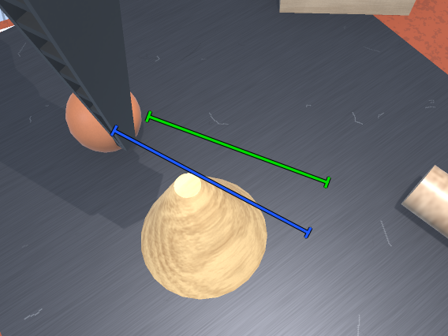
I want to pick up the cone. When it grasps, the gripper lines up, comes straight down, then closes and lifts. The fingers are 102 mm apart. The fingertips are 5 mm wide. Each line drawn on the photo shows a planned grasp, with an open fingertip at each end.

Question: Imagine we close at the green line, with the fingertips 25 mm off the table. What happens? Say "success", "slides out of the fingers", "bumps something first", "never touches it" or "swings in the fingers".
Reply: never touches it
